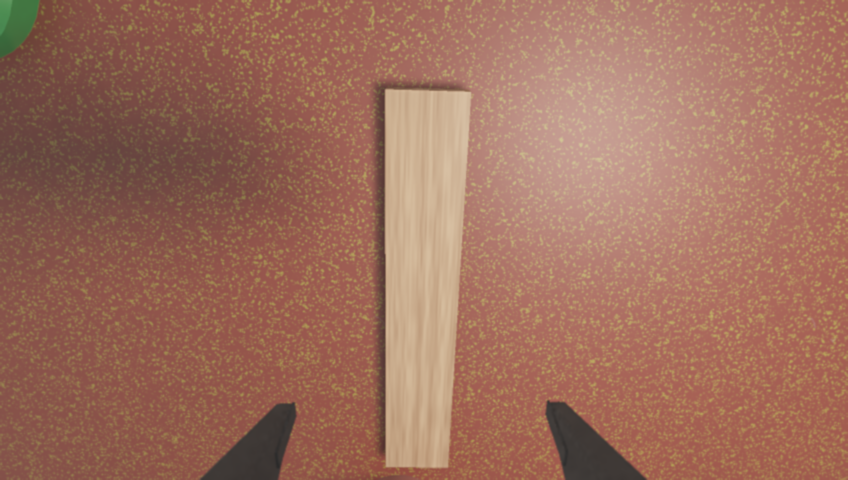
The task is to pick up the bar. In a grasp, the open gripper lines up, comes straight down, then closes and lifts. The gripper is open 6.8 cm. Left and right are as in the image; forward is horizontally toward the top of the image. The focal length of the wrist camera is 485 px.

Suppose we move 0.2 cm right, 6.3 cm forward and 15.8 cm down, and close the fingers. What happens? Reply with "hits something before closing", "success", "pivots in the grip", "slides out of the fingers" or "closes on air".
success

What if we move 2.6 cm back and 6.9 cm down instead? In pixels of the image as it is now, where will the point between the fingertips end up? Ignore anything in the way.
(420, 343)

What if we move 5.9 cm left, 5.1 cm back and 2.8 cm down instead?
(259, 465)

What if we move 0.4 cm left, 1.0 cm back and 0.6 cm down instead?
(408, 421)

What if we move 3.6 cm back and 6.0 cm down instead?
(420, 374)
